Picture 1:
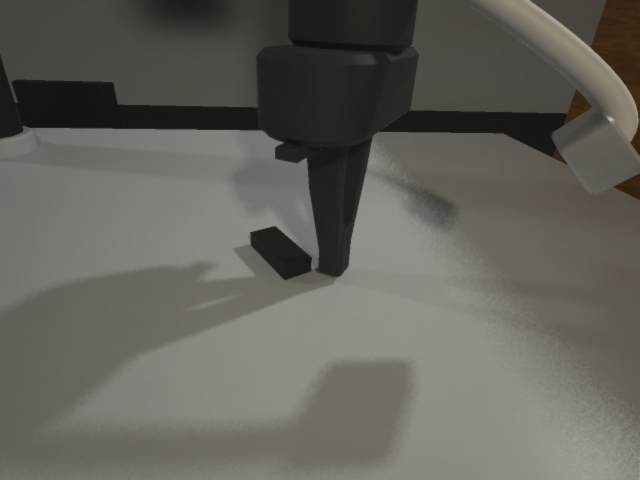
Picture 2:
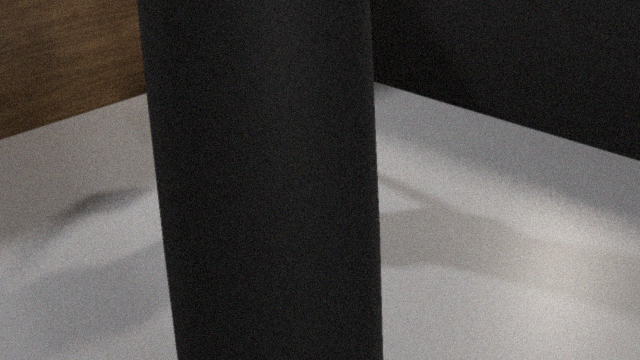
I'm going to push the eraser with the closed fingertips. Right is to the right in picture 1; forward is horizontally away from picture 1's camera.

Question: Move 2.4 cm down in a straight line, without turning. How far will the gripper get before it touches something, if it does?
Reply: About 0.6 cm
